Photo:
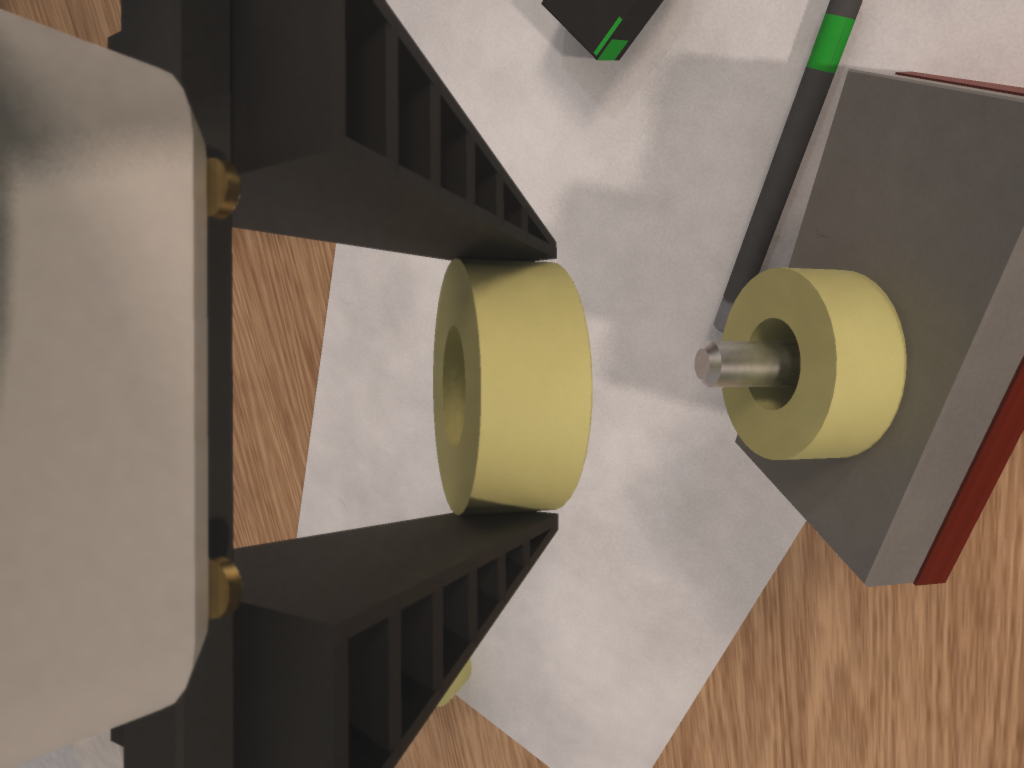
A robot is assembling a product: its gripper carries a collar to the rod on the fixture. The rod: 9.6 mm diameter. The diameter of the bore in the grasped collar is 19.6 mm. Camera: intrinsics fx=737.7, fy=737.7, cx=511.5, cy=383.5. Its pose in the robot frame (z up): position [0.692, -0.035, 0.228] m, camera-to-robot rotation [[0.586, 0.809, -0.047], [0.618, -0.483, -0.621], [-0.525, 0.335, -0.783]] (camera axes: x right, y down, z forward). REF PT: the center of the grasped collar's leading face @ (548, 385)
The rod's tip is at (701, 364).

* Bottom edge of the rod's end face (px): (701, 379)
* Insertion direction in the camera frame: [0.96, -0.01, 0.26]
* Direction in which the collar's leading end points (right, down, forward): [0.96, -0.01, 0.26]
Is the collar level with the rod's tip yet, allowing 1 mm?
No
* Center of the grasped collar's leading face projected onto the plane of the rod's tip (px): (759, 384)
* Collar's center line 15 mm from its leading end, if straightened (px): (459, 386)
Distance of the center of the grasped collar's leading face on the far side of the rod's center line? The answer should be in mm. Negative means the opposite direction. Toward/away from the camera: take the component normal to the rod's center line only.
-20.1
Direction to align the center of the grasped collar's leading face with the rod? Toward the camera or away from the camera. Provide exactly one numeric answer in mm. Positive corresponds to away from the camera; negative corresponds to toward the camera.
+20.1
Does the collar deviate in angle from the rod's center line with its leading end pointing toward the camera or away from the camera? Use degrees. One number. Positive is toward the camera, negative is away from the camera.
0
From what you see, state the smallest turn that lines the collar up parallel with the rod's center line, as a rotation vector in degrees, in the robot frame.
[0, 0, 0]
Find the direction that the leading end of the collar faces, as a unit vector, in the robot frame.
[0.55, 0.44, -0.71]
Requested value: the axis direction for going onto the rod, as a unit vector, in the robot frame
[0.55, 0.44, -0.71]
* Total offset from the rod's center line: 20.5 mm
